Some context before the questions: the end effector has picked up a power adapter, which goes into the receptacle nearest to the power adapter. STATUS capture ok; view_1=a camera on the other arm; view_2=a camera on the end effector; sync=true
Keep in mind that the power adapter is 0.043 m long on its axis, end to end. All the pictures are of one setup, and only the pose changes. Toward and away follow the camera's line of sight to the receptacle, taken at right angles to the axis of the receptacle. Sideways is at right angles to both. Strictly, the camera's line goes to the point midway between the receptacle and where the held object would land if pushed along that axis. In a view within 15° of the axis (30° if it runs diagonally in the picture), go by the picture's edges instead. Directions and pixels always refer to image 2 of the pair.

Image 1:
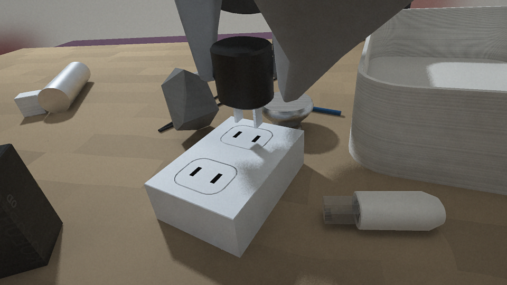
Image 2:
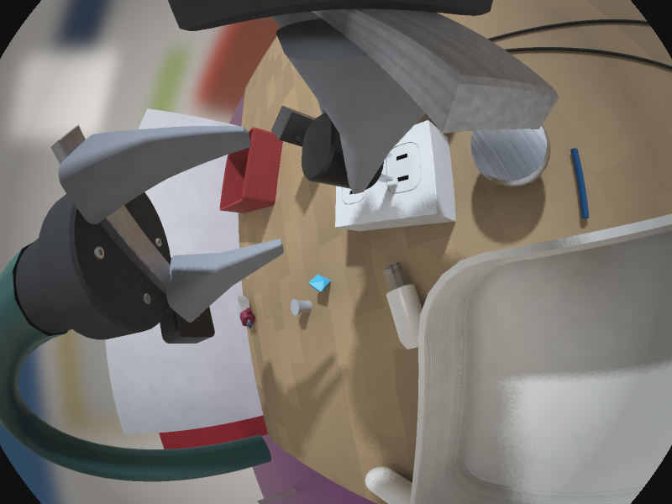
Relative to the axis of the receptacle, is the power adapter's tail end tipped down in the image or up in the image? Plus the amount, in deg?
down, 4°
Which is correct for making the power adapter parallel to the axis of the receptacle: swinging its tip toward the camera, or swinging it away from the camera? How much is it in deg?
away, 2°
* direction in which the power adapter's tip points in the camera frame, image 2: [0.81, 0.00, 0.59]

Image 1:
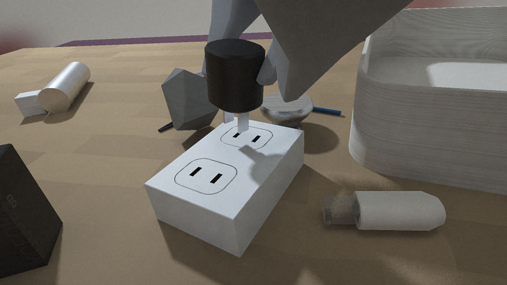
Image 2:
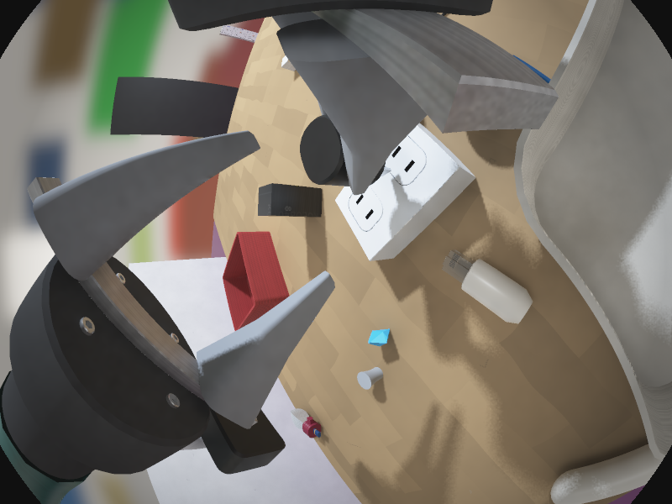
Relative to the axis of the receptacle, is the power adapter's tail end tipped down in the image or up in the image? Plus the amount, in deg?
down, 2°
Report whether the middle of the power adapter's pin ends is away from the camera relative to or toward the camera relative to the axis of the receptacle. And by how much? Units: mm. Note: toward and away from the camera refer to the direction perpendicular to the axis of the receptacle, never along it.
away, 4.3 mm
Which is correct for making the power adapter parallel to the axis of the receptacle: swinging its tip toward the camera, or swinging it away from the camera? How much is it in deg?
toward, 6°
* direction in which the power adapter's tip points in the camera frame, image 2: [0.72, -0.14, 0.68]

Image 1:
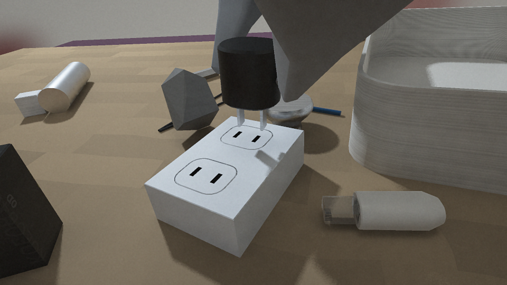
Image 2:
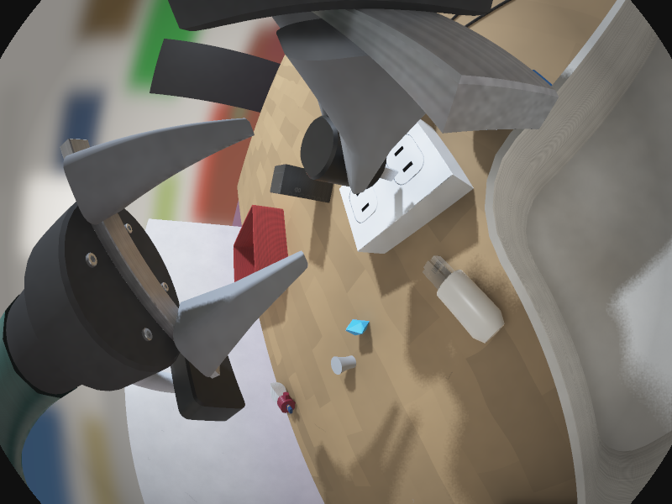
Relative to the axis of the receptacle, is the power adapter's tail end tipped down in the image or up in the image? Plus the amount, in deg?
down, 2°
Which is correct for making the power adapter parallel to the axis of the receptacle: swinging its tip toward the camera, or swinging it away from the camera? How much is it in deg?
toward, 3°
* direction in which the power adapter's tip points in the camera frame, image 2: [0.81, 0.00, 0.59]

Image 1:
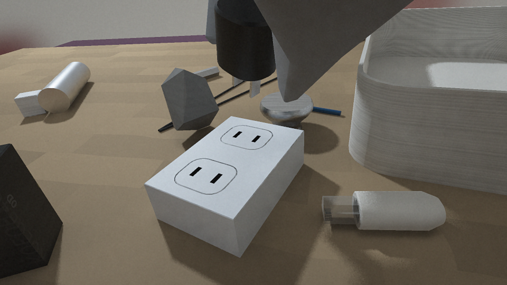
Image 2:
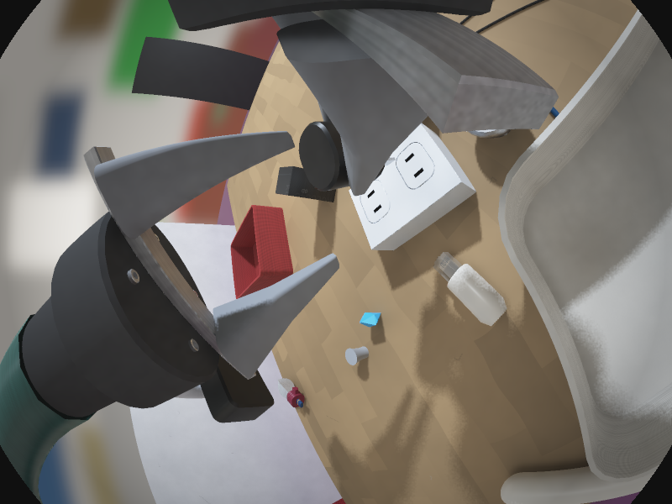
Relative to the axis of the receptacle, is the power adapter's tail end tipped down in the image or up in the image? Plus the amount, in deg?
down, 18°
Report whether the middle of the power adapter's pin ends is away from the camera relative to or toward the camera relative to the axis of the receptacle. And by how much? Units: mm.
toward, 2.3 mm
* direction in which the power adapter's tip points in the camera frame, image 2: [0.78, -0.32, 0.53]

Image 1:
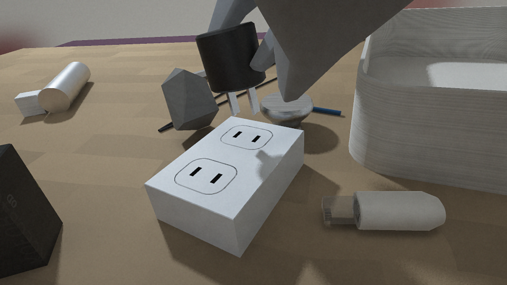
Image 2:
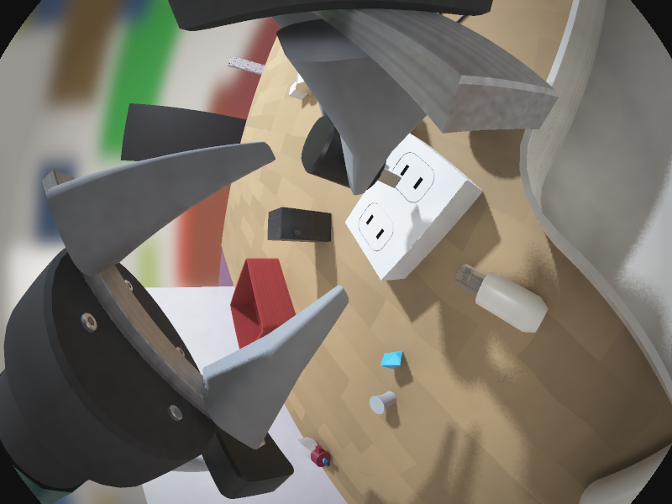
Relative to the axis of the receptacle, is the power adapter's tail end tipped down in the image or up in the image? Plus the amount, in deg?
up, 5°
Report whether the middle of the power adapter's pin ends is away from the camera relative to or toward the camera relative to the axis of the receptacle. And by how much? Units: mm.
toward, 2.3 mm
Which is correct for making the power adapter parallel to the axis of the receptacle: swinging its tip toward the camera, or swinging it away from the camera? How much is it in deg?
away, 10°
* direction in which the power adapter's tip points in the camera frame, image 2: [0.84, 0.18, 0.51]

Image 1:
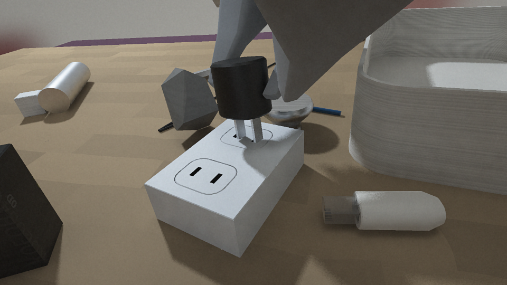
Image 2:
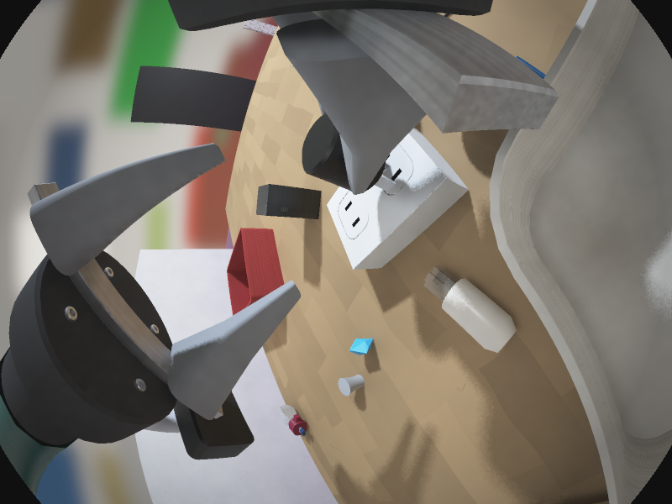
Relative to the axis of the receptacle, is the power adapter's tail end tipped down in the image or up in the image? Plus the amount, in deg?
up, 10°
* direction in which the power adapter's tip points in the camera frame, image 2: [0.79, 0.17, 0.59]
